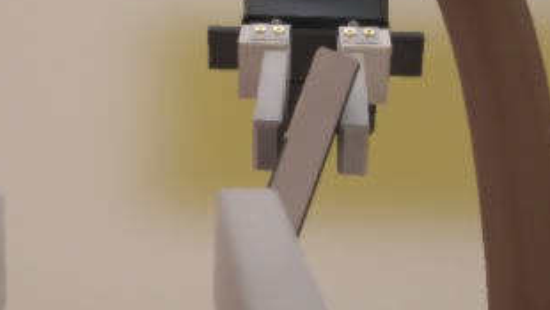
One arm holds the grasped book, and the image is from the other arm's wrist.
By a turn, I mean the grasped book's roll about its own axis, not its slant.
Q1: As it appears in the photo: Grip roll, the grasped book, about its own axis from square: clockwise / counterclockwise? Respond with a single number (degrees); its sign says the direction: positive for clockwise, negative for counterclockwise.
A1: 17.9
